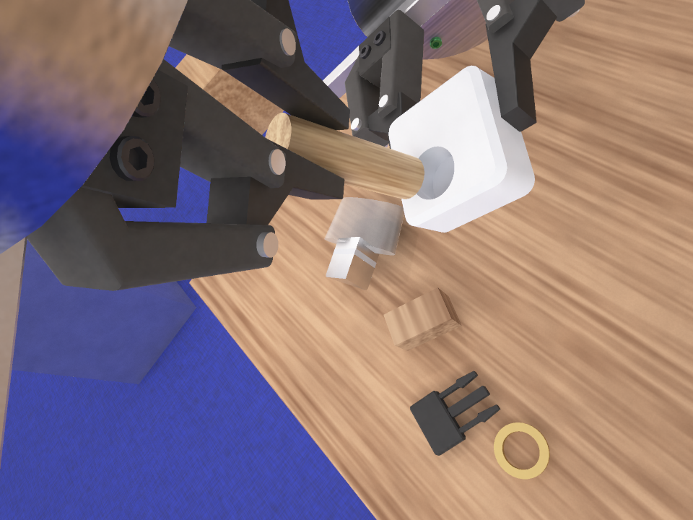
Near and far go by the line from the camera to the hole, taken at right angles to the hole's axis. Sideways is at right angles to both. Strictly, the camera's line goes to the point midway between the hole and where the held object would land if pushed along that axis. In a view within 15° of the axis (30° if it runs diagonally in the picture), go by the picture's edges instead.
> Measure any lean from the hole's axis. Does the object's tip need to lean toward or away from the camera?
It needs to lean away from the camera.
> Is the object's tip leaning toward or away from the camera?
It's leaning toward the camera.
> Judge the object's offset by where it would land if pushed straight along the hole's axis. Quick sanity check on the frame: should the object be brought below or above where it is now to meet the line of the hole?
Above
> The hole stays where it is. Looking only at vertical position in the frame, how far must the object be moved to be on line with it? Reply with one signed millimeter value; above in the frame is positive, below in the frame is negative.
+3.3 mm
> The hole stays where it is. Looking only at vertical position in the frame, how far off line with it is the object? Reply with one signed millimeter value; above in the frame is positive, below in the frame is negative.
-3.3 mm
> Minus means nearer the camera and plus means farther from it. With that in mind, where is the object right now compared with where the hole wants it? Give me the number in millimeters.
+5.3 mm
